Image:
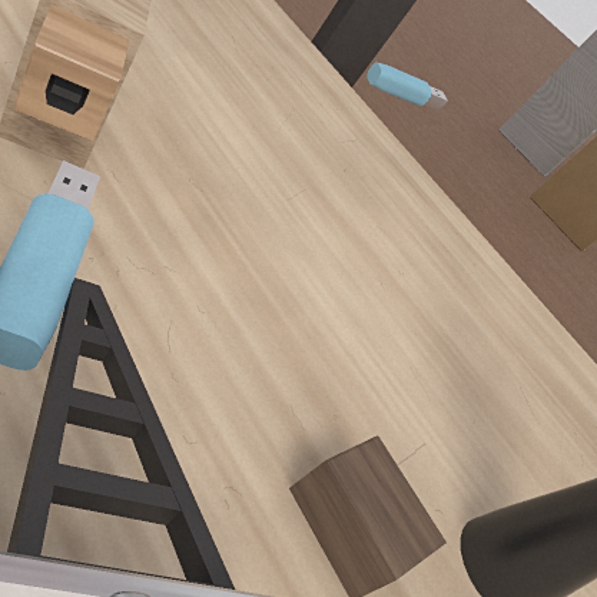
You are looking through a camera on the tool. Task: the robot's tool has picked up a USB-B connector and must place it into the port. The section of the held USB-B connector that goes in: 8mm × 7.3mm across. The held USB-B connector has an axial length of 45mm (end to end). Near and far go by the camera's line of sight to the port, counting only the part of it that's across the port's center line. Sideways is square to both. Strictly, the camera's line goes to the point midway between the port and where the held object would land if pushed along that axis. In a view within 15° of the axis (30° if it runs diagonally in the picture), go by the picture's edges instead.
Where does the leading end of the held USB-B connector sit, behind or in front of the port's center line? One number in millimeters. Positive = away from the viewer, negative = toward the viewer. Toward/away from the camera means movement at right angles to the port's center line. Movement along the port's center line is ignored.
5
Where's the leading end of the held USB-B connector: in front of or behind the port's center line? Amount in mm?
Behind, 5 mm
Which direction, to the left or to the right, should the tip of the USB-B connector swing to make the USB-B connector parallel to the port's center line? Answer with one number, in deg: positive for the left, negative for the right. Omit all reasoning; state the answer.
5
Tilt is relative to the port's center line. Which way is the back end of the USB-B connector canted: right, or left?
It's canted left.
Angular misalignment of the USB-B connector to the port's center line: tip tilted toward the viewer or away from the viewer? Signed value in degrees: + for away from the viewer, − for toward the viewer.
1
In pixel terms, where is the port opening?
(65, 95)
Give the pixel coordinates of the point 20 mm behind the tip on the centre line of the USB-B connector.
(50, 244)
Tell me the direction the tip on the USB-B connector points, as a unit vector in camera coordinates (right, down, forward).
[0.08, -0.68, 0.73]
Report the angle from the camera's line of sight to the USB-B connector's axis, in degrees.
40°
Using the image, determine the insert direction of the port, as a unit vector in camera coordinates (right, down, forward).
[0.00, -0.71, 0.70]
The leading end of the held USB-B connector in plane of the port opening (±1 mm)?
No
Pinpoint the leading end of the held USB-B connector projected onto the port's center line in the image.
(47, 150)
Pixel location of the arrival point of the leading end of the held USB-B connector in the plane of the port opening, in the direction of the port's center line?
(91, 125)
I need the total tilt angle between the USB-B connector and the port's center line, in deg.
5°
